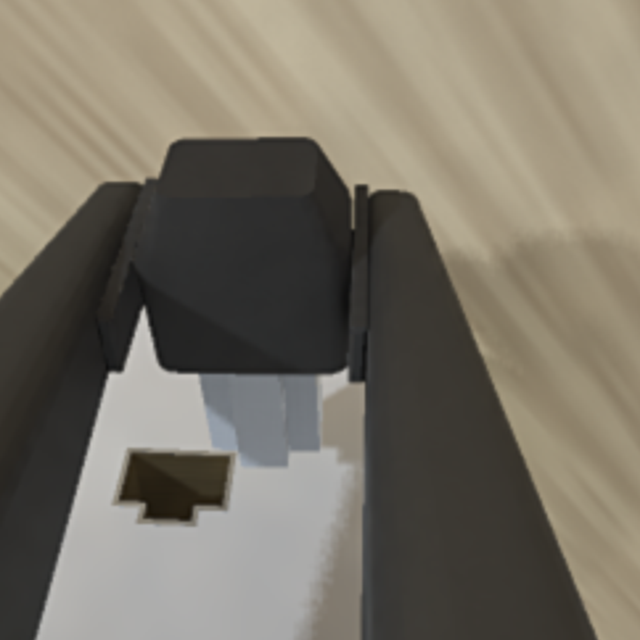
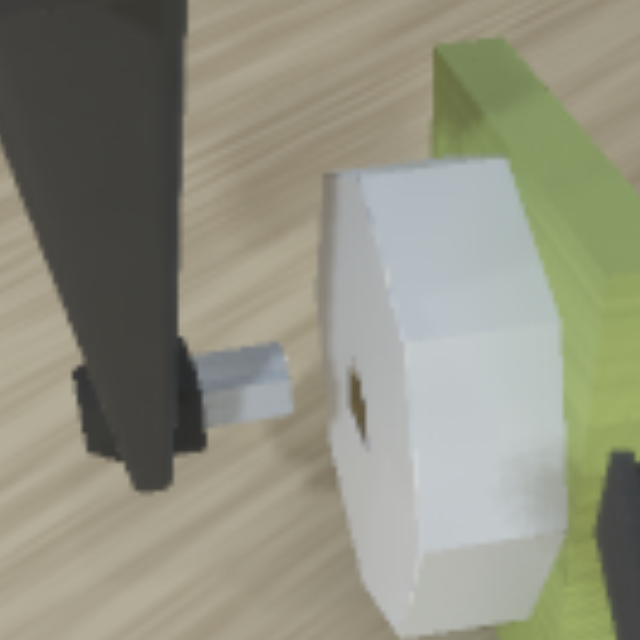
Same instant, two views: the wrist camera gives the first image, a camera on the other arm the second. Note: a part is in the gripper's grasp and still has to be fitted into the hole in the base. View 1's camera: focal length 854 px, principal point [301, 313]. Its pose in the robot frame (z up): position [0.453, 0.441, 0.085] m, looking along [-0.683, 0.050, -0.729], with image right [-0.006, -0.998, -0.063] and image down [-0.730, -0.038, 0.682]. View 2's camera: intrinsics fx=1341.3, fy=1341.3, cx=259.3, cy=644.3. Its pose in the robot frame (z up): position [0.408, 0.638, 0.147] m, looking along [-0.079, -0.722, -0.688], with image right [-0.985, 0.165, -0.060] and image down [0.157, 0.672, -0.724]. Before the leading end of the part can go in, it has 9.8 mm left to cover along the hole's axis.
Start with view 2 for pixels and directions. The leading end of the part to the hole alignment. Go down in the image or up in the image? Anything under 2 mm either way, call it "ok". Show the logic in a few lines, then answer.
Tip at [284, 377], hole at [357, 405]
Gap along the axis ≈ 9.8 mm
Pushed straight in, it lands at [342, 369]
Its miss has a component of 37.4 px up in the image
Scale that way ≈ 6.23 px/mm
Offset = 37.4 / 6.23 = 6.0 mm
Answer: Down

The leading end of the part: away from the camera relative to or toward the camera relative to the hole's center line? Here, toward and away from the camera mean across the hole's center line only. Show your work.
View 2: tip at [284, 377], hole at [357, 405]
View 1: tip at [269, 428], hole at [175, 478]
Let g be the gap along the axis, d the offset away from view 2's camera, and s the offset downward in view 2
s ≈ -6.0 mm
In view 2 it looks 11.4 mm out along the axis: 0.98 g + 0.18 d = 11.4
In view 1 it looks 11.0 mm across the axis (right is positive): 0.96 d - 0.27 s = 11.0
Solving: g = 9.8 mm, d = 9.8 mm
Answer: Away

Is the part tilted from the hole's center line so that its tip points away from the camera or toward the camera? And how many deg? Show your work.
If it were straight, the part would be seen about 83° from end-on
It's seen about 81° from end-on
Its rear end leans 83 - 81 = 2° toward the camera, so its tip points away from the camera
Answer: Away, 2°
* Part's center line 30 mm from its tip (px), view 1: [243, 207]
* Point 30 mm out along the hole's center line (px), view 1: [141, 289]
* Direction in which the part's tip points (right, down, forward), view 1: [0.05, 0.73, 0.68]
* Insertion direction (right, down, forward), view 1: [0.01, 0.73, 0.68]
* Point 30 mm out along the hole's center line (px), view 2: [172, 432]
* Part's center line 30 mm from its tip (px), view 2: [105, 407]
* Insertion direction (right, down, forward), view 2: [0.98, -0.16, 0.08]
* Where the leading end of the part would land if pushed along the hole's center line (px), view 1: [271, 480]

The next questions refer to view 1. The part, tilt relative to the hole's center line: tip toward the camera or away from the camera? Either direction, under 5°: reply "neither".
neither
